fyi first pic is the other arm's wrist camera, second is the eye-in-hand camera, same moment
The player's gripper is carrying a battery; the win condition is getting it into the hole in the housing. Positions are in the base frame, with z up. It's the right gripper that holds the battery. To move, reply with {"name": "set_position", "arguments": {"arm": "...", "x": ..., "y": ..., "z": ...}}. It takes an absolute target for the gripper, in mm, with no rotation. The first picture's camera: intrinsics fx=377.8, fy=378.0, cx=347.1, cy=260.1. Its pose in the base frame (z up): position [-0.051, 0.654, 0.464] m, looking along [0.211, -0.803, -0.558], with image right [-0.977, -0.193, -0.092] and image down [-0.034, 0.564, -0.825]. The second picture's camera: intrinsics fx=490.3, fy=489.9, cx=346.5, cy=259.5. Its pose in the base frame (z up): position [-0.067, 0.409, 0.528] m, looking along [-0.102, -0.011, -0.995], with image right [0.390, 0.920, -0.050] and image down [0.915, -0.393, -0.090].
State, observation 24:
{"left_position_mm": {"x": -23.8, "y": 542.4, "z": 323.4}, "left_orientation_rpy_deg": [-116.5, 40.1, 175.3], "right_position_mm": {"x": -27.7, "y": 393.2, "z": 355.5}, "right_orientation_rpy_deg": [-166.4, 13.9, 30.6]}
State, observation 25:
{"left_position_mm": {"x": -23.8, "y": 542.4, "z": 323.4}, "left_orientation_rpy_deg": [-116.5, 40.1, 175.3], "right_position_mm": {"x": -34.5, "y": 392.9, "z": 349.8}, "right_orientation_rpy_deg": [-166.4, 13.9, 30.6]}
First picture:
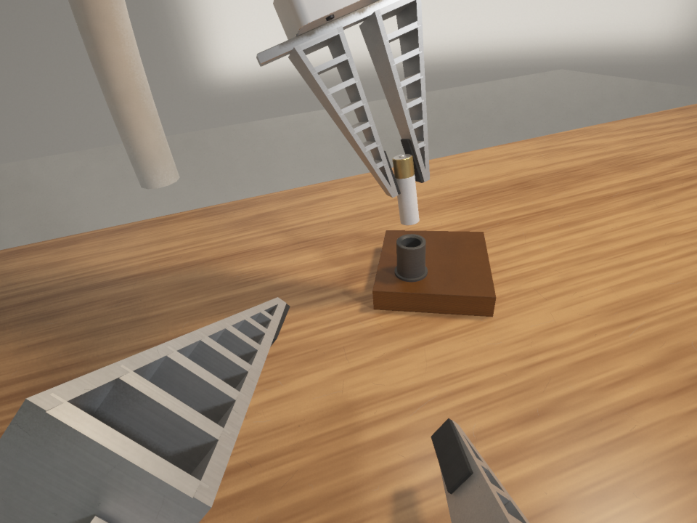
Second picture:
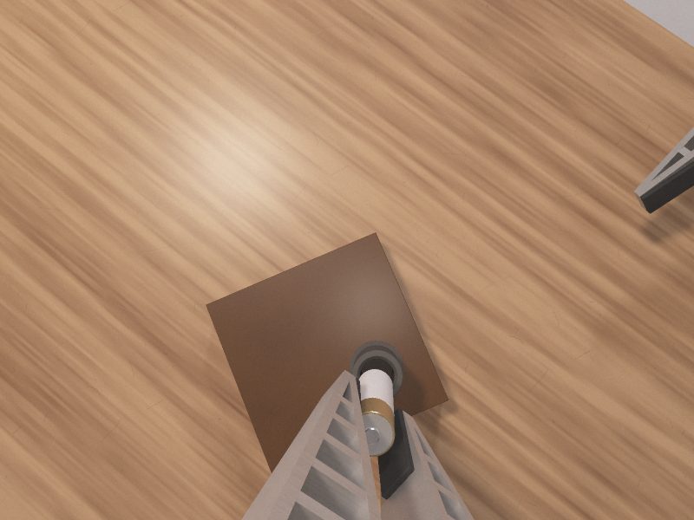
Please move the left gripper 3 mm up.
{"name": "set_position", "arguments": {"arm": "left", "x": -23.8, "y": 542.4, "z": 326.4}}
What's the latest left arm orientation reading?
[-116.5, 40.1, 175.3]
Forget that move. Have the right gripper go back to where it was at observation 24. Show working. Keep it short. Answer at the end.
Now at {"x": -34.5, "y": 392.9, "z": 349.8}
Move by {"x": 6.8, "y": 0.3, "z": 5.7}
x: -34.5 + 6.8 = -27.7
y: 392.9 + 0.3 = 393.2
z: 349.8 + 5.7 = 355.5
So: {"name": "set_position", "arguments": {"arm": "right", "x": -27.7, "y": 393.2, "z": 355.5}}
